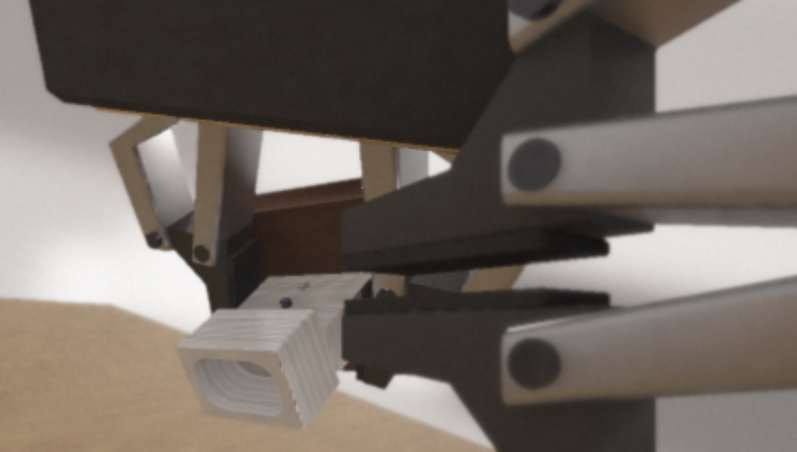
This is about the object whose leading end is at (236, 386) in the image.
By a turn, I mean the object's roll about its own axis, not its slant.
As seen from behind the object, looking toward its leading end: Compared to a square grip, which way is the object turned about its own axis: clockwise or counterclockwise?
clockwise

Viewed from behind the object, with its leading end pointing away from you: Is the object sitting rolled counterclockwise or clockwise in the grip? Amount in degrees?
18 degrees clockwise

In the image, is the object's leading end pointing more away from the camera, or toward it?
toward

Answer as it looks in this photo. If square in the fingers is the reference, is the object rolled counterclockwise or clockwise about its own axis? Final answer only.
counterclockwise

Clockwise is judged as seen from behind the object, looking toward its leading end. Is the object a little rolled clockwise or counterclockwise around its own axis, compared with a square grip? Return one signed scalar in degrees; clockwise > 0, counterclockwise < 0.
18
